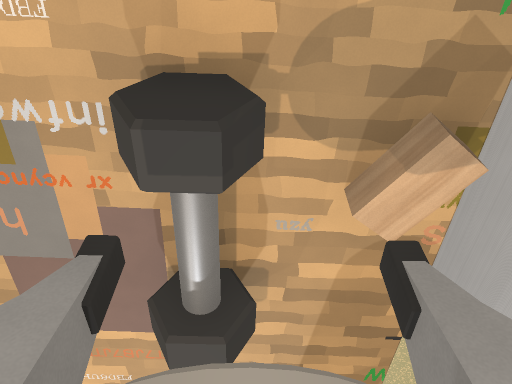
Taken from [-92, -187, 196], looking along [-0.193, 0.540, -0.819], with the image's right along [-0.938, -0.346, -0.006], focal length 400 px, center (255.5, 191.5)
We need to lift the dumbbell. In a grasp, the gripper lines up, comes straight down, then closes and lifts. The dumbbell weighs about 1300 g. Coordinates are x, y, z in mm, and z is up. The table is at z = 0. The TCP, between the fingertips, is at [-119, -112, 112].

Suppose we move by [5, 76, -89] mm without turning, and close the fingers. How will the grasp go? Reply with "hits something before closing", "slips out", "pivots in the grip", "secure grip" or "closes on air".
secure grip

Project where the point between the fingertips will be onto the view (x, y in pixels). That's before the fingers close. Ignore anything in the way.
[199, 232]

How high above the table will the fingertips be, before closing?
23 mm

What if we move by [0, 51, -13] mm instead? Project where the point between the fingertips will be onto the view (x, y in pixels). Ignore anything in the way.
[208, 318]
